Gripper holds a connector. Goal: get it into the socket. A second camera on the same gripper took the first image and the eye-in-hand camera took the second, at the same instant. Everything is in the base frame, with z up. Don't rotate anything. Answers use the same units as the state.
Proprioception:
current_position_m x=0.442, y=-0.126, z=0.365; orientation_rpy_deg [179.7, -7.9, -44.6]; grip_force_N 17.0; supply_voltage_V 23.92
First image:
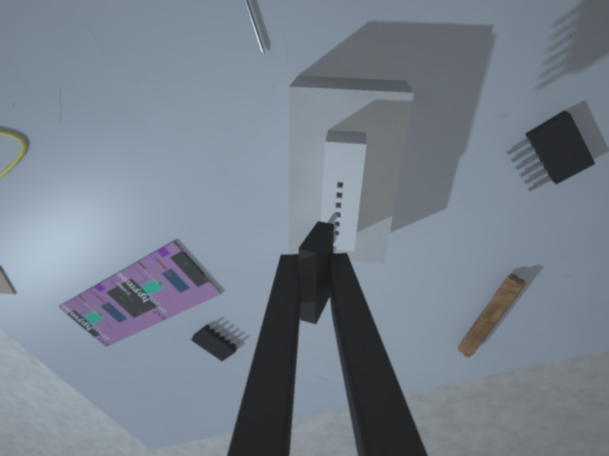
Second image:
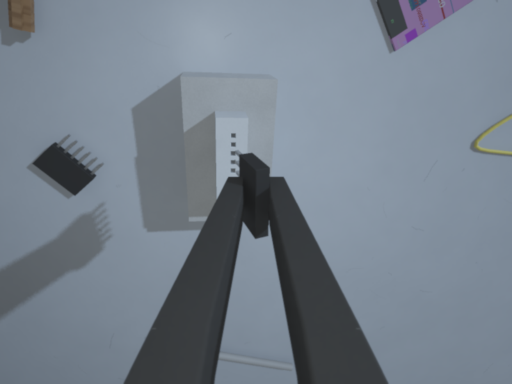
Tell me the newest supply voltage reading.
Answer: 23.92 V
